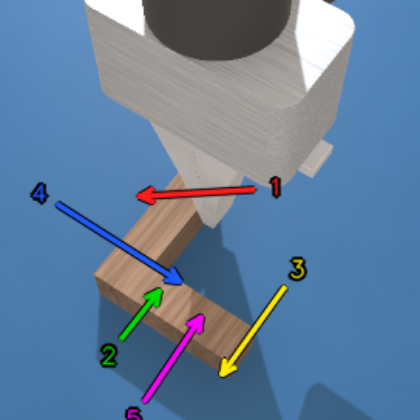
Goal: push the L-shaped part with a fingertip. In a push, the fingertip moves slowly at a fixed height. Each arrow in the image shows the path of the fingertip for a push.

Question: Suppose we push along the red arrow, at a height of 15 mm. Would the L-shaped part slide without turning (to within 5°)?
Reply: No
